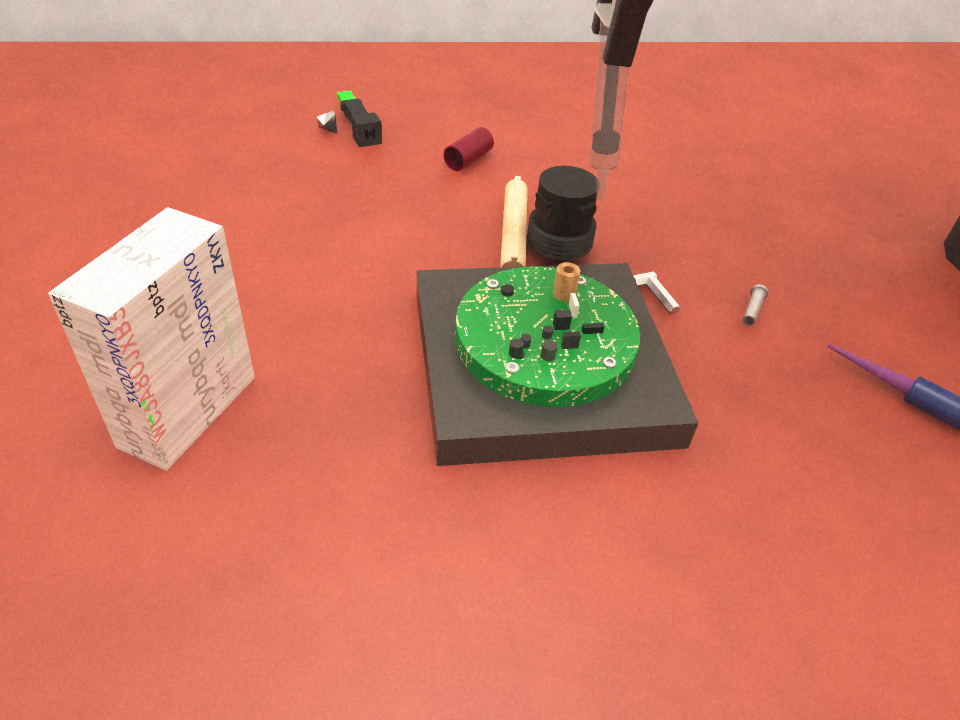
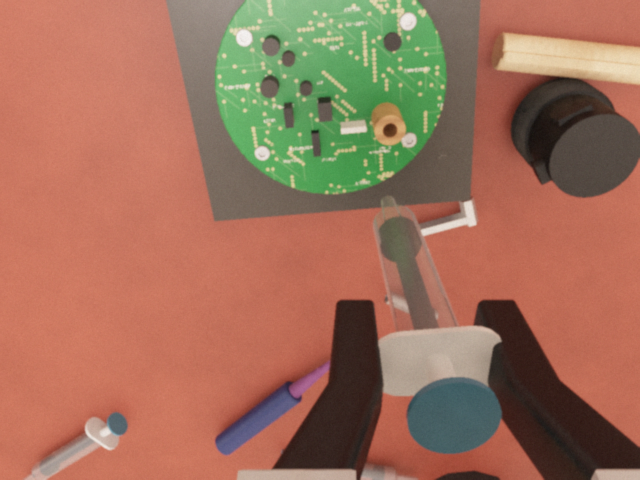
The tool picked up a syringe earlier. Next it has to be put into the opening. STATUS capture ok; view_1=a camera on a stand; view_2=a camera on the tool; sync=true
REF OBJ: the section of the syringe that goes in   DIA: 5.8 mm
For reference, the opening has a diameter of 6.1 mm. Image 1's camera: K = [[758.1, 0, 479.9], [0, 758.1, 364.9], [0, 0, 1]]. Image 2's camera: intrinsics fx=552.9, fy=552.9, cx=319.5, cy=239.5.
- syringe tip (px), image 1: [600, 197]
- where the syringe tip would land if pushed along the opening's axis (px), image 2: [375, 148]
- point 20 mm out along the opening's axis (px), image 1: [574, 238]
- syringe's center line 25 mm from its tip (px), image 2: [397, 233]

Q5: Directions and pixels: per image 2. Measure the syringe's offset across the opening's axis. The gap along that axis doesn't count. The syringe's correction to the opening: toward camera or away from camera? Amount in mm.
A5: Toward camera, 6 mm.

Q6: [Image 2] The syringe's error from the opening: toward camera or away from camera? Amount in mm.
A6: Away from camera, 6 mm.
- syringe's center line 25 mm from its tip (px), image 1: [605, 150]
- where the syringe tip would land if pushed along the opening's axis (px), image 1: [584, 276]

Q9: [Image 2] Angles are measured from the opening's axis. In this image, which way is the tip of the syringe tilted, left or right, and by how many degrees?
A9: Left, 1.7 degrees

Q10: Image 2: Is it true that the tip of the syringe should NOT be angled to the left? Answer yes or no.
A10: yes
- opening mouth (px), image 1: [568, 269]
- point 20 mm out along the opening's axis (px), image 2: [395, 148]

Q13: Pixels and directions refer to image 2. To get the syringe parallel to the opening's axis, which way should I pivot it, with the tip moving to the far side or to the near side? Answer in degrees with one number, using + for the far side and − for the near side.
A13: -5.1

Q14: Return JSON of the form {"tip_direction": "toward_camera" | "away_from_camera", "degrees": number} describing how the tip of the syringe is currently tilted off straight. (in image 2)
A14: {"tip_direction": "away_from_camera", "degrees": 5.1}
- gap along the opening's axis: 48 mm
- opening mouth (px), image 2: [390, 130]
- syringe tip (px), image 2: [387, 202]
